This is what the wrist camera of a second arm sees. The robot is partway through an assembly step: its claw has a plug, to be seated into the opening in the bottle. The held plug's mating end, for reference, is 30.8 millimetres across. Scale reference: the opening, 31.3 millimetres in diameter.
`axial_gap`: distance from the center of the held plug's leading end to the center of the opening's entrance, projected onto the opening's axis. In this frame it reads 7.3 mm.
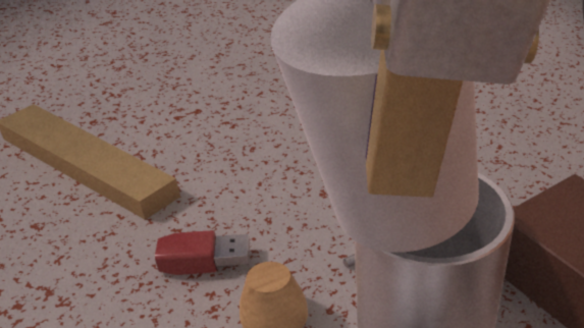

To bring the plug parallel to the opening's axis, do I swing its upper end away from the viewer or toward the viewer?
away
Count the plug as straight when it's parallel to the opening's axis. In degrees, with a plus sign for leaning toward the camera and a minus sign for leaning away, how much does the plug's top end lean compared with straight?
+4°
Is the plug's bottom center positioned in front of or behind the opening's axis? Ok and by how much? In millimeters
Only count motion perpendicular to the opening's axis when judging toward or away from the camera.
in front, 6.6 mm
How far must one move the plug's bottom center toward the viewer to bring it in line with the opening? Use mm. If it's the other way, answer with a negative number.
-6.6
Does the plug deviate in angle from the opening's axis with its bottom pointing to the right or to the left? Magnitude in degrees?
right, 10°
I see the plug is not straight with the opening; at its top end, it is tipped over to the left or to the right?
It is tipped to the left.
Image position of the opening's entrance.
(434, 208)
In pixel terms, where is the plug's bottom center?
(407, 199)
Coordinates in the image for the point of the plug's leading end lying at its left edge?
(337, 204)
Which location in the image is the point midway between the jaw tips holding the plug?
(389, 102)
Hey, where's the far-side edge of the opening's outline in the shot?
(435, 166)
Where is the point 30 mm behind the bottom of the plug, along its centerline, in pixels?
(380, 71)
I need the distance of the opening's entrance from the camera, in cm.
14.9 cm
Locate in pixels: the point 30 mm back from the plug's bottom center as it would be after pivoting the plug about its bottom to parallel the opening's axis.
(412, 64)
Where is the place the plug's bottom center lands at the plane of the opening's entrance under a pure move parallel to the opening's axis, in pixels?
(406, 226)
